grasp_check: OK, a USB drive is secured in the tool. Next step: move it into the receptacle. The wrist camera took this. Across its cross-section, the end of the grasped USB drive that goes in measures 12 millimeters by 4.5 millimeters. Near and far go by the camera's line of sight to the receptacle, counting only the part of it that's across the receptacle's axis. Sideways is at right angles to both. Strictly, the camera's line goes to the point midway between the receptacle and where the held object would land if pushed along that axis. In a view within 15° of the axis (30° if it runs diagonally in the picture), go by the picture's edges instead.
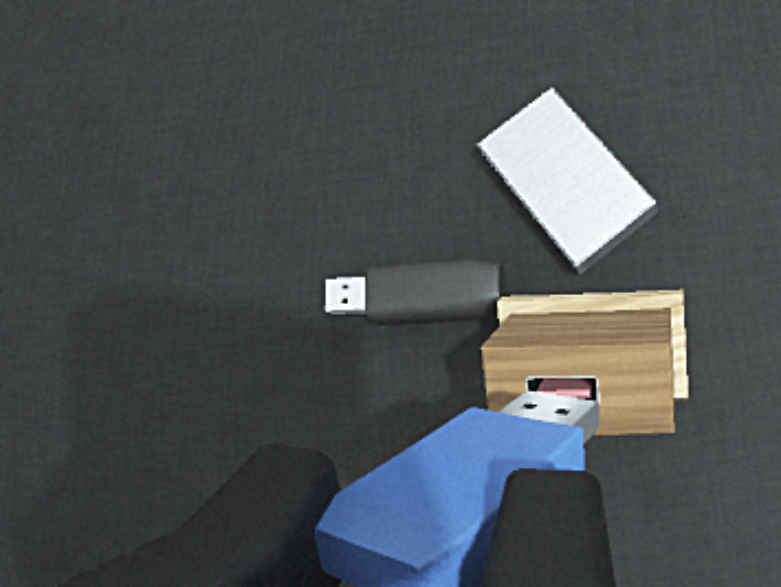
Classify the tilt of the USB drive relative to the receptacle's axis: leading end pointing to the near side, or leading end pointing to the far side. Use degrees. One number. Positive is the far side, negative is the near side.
-7
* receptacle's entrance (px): [562, 391]
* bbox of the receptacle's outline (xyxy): [526, 377, 598, 404]
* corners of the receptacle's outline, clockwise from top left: [526, 378], [596, 377], [598, 403], [529, 404]
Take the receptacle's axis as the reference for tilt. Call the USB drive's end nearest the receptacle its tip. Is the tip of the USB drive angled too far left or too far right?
Too far right
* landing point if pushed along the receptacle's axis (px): [579, 367]
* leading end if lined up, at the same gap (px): [543, 434]
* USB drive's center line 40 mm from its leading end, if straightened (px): [502, 555]
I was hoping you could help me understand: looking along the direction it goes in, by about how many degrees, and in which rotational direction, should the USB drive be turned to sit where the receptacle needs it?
3° counterclockwise
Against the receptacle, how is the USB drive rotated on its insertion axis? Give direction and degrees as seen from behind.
Clockwise 3°
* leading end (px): [562, 408]
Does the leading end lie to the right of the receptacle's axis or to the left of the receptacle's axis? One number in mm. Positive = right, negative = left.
1.2
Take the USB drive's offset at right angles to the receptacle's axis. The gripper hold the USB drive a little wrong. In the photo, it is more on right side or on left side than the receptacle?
Right side
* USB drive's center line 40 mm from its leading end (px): [405, 539]
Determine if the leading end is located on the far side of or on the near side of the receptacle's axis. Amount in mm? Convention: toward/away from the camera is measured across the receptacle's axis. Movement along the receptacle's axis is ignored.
near side, 5.4 mm
